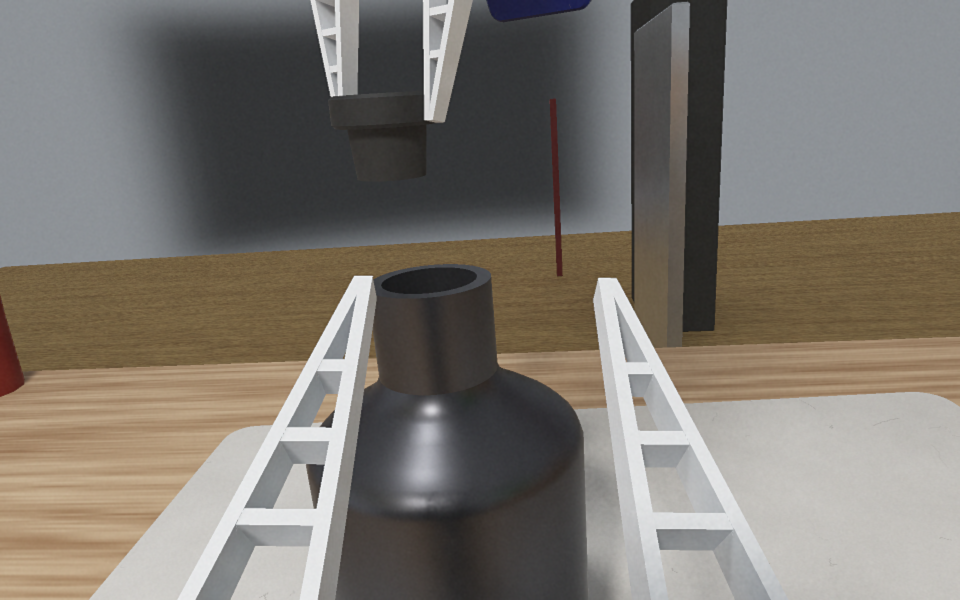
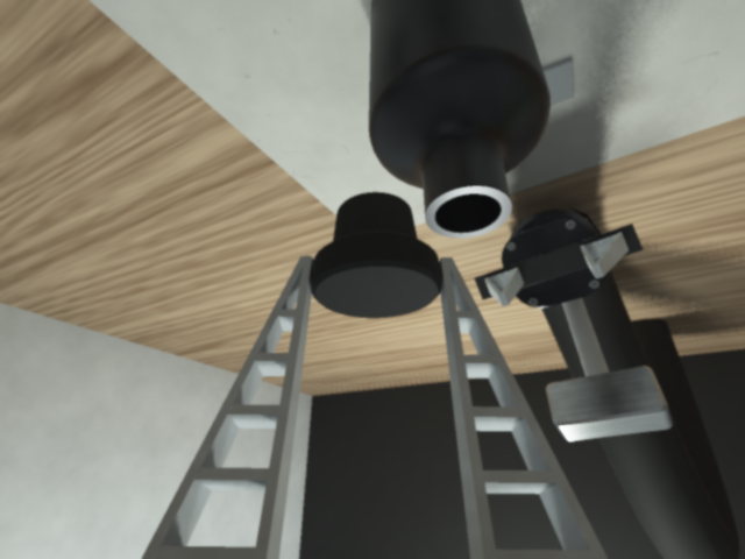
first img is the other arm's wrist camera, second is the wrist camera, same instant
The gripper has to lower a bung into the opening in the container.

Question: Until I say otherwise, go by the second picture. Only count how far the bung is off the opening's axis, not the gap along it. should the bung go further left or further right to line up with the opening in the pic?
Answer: further right

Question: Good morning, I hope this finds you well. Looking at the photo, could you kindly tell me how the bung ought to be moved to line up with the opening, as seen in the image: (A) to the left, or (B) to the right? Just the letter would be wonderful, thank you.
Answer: B

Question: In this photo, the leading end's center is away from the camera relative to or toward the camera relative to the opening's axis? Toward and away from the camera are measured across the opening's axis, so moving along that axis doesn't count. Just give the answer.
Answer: toward

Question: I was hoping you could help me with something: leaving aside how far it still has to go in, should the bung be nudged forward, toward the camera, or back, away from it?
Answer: back

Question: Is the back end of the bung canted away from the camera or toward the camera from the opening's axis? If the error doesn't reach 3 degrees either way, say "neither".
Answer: neither
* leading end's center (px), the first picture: [392, 176]
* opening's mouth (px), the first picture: [429, 279]
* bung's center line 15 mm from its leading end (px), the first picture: [386, 123]
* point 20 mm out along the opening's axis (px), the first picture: [420, 196]
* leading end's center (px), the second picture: [374, 216]
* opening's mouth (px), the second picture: [467, 214]
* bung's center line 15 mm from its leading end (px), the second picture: [375, 265]
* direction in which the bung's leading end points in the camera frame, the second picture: [-0.02, -0.88, 0.47]
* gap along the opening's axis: 21 mm
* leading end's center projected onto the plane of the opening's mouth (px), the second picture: [375, 157]
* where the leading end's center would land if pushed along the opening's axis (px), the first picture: [400, 247]

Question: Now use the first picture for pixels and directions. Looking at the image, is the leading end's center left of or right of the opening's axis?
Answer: left
